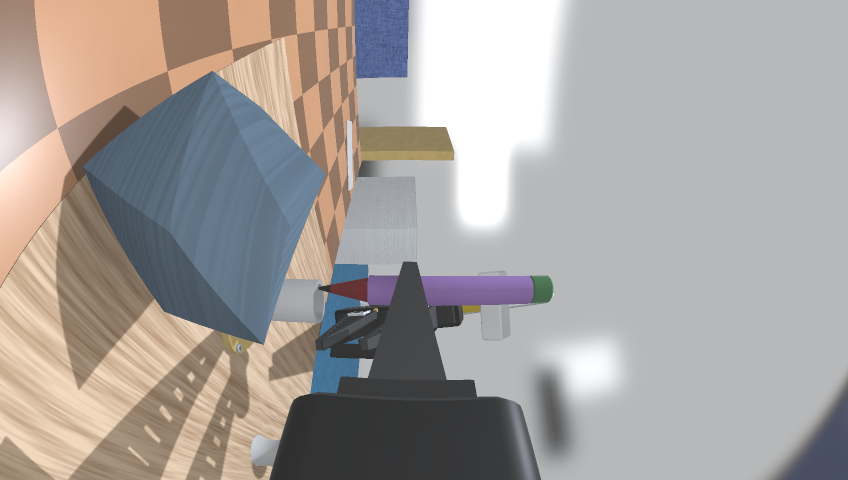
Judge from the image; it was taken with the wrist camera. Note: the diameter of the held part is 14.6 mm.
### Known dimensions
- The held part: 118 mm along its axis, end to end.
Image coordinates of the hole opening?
[319, 301]

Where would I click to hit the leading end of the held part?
[319, 288]

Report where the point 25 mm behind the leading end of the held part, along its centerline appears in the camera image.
[368, 289]

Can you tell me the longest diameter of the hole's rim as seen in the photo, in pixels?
34

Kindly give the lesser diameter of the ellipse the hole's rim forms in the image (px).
9

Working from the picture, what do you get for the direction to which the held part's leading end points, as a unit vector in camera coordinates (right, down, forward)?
[-1.00, -0.02, -0.06]

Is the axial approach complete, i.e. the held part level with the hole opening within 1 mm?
yes

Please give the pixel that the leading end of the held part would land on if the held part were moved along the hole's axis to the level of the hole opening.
[318, 288]

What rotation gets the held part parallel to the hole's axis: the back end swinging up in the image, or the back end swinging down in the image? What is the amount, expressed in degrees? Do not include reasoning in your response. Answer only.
1° up

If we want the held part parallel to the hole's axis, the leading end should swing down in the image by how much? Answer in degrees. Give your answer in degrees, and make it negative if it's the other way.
1

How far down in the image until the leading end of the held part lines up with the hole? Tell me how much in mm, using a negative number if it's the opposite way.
6.6

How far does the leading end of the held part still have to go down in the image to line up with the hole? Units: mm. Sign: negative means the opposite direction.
6.6
